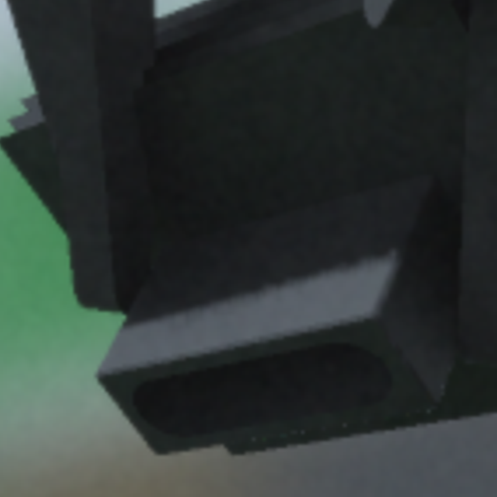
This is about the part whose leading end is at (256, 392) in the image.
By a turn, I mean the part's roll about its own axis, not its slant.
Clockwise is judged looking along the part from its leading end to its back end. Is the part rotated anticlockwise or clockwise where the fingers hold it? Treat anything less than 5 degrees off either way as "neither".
Anticlockwise
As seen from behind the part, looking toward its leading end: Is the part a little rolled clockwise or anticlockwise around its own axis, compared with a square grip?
Clockwise
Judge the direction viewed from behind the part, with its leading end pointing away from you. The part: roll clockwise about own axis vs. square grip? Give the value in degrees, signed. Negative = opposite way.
25
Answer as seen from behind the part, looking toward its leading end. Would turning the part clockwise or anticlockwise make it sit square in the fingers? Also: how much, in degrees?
Anticlockwise, 25 degrees
